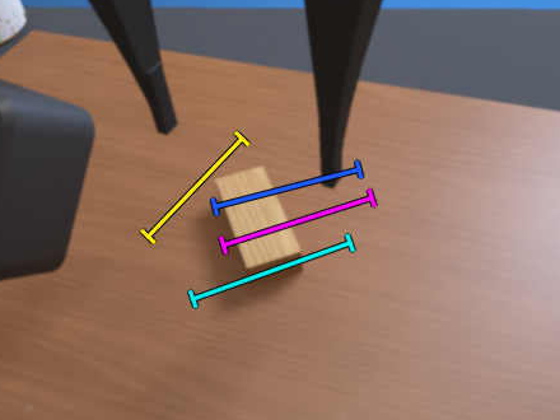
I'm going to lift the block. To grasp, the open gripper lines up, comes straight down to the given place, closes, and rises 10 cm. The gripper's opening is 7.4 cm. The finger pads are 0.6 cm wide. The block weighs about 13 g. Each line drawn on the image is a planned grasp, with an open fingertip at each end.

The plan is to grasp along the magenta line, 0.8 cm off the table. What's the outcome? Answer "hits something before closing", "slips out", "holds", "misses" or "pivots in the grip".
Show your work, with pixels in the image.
Open fingertips: (223, 245) and (371, 197)
Way in: clear.
The fingers overlap it by 0.7 cm from their tips.
Width at the pads: 2.5 cm
Once gripped, the pads press on it about 10° from head-on.
Weight: about 13 g
Center of mass: (257, 223), 0.7 cm horizontally from the middle of where it's gripped
The pads can hold that.
Answer: holds
